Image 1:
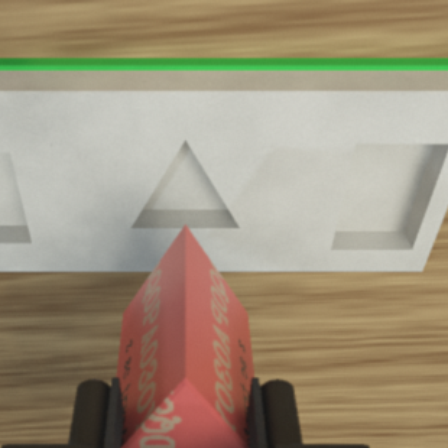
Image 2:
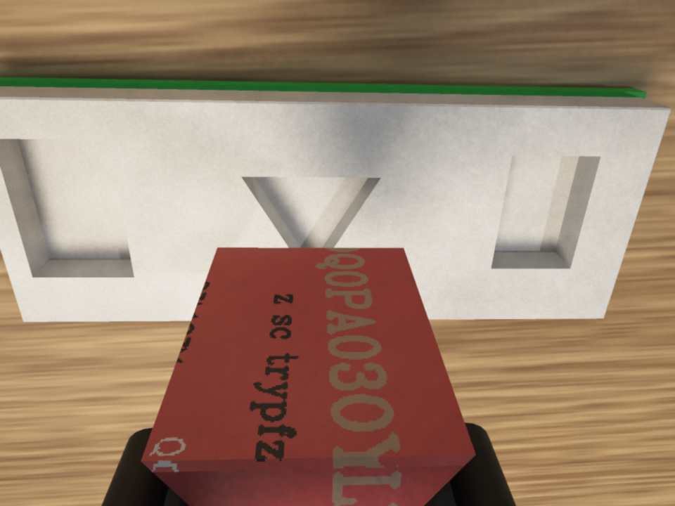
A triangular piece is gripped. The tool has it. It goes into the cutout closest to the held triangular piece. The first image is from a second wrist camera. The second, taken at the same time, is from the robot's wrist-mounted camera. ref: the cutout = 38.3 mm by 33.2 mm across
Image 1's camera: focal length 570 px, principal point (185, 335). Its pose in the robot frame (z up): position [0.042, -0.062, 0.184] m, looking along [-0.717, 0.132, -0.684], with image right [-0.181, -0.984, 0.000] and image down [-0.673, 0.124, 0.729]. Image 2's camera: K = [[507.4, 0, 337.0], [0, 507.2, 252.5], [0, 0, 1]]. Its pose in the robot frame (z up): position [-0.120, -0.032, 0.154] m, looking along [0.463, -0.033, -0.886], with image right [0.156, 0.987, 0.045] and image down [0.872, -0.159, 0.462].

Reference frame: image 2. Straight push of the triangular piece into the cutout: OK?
Yes. It's lined up and straight, so guide it straight in.
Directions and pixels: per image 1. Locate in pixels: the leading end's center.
(185, 284)
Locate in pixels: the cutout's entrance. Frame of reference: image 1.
(185, 201)
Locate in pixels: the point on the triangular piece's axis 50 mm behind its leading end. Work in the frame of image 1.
(185, 431)
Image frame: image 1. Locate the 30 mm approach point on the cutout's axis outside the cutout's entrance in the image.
(185, 258)
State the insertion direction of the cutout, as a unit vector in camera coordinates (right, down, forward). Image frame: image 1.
[0.00, -0.73, 0.68]
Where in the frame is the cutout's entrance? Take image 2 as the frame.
(311, 214)
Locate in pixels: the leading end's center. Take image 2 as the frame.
(311, 291)
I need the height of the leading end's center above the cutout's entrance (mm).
41.6 mm
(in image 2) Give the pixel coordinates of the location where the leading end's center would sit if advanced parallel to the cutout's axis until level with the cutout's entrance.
(311, 213)
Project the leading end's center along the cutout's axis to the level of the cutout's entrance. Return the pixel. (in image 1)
(185, 201)
